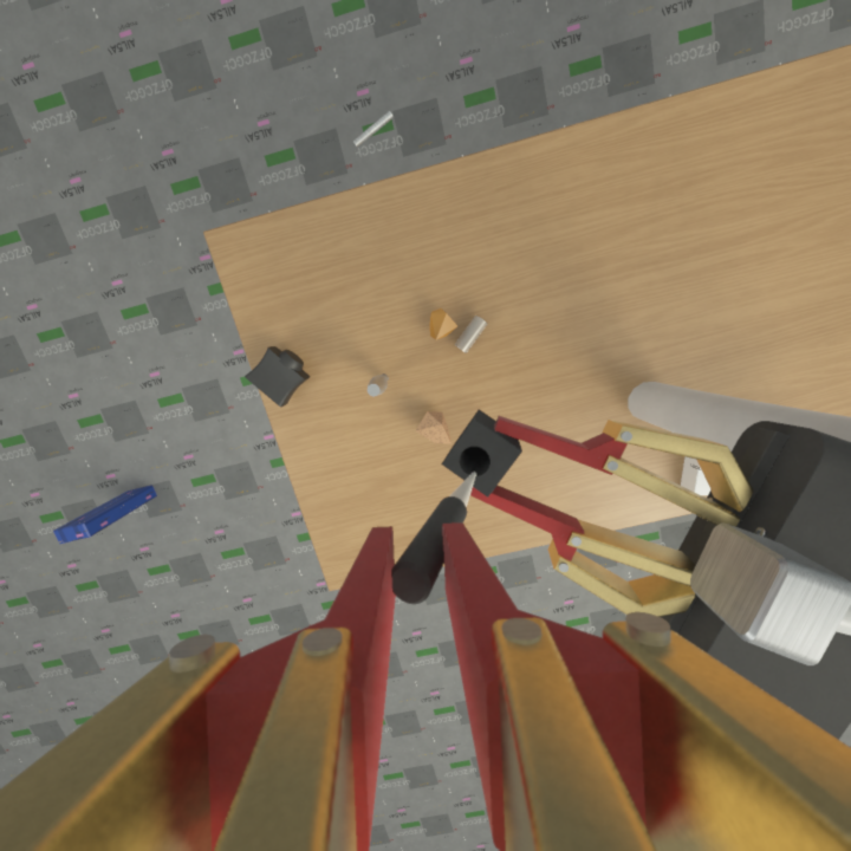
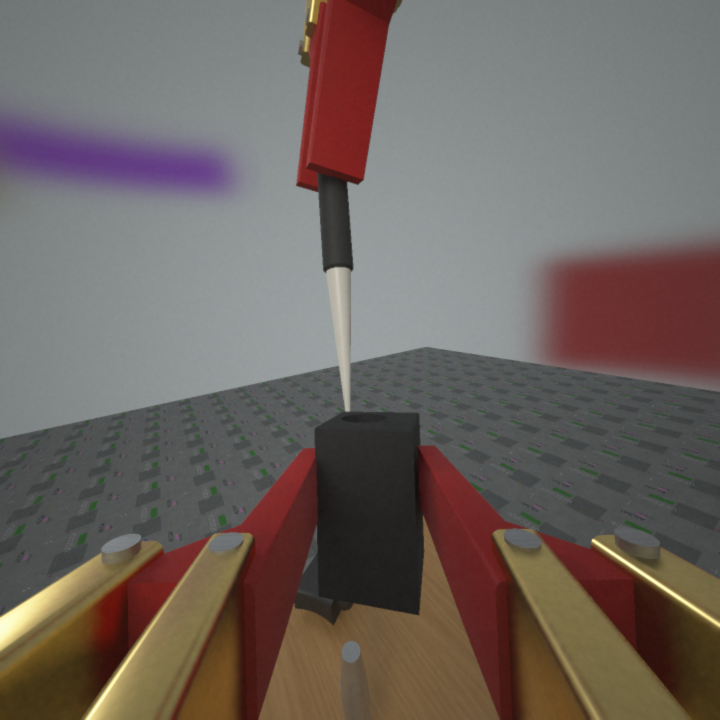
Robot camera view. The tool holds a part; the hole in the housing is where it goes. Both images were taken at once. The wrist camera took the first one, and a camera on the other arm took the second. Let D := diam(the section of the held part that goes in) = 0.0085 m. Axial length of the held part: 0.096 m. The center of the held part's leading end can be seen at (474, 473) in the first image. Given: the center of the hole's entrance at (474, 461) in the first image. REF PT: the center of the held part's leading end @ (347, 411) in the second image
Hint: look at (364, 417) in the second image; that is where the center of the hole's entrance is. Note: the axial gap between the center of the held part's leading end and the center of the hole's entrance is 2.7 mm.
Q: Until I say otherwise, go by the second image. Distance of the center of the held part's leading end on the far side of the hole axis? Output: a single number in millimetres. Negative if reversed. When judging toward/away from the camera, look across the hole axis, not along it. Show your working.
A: The second image: tip at (347, 411), hole at (364, 417)
The first image: tip at (474, 473), hole at (474, 461)
Let g be the gap along the axis, d the offset away from the second image's camera, and s the offset to the right in the second image
s ≈ -5.2 mm
In the second image it looks 2.3 mm out along the axis: 0.98 g + 0.18 d = 2.3
In the first image it looks 1.3 mm across the axis (right is positive): -1.0 d + 0.08 s = 1.3
Solving: g = 2.7 mm, d = -1.7 mm
=> -1.7
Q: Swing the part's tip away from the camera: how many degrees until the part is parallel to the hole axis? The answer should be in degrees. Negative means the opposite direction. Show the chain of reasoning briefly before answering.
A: Tip at (347, 411)
50 mm back along its center line: (338, 264)
If it were straight, that would be at (343, 259)
The difference has a component of 4.2 px further from the camera
At about 0.95 px/mm, that's 4.2 / 0.95 = 4.4 mm
Its back end leans asin(4.4 / 50) = 5° that way, so its tip points nearer to the camera
=> 5
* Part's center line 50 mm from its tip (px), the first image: (451, 512)
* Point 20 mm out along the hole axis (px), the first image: (471, 472)
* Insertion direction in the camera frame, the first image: [0.21, -0.11, 0.97]
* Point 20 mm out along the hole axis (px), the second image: (362, 357)
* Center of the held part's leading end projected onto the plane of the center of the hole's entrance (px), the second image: (348, 419)
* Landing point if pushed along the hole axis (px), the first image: (474, 472)
